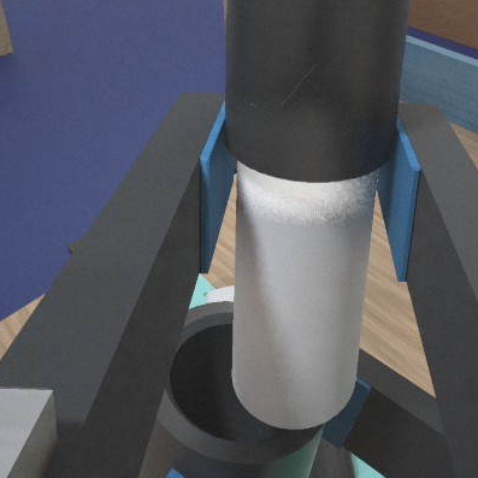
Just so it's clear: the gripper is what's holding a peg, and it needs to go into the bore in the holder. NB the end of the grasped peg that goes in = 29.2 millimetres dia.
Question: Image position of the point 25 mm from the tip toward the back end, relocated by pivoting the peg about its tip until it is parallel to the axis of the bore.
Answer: [321, 276]
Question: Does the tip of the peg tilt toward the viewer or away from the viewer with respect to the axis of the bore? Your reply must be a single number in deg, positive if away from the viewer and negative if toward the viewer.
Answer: 6
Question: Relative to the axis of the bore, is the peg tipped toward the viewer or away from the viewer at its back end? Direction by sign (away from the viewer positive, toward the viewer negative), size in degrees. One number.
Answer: -6
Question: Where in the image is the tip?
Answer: [294, 368]
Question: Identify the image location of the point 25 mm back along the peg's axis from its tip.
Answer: [300, 279]
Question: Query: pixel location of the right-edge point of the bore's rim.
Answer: [306, 390]
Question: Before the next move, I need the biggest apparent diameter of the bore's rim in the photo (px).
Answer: 138
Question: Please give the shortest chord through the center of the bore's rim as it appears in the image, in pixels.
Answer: 113
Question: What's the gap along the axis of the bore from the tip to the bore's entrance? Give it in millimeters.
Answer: 4.7 mm
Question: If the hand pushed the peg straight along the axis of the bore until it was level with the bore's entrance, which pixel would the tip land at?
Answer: [289, 384]
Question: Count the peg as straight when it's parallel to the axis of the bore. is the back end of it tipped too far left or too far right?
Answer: left
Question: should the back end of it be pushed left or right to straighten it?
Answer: right
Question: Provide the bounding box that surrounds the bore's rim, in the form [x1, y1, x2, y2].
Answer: [171, 317, 307, 434]
